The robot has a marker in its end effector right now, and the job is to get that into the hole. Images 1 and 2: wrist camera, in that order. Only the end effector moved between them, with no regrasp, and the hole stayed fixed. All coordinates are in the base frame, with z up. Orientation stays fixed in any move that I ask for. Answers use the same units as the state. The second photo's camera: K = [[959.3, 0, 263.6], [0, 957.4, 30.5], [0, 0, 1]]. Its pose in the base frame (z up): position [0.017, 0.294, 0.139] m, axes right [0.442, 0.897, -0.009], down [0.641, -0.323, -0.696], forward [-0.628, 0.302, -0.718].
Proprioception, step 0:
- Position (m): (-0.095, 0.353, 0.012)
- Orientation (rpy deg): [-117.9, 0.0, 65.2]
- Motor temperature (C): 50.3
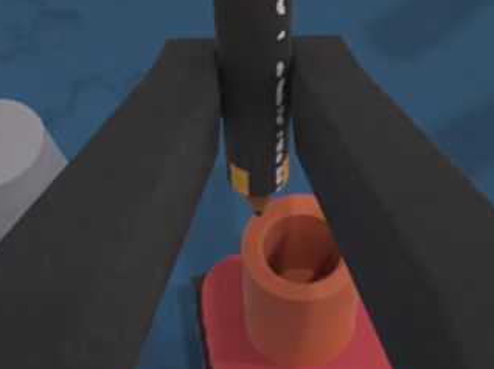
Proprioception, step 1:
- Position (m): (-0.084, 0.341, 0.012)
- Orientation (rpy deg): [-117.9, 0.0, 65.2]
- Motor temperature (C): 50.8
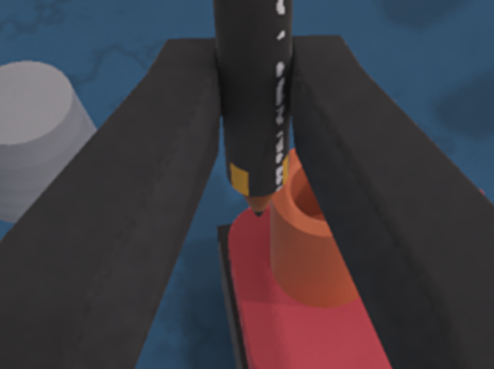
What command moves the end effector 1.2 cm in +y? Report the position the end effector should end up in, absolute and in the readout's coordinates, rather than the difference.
(-0.084, 0.353, 0.012)

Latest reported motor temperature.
50.8 C

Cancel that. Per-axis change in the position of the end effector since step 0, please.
(0.011, -0.012, 0.000)

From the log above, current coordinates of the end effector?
(-0.084, 0.341, 0.012)
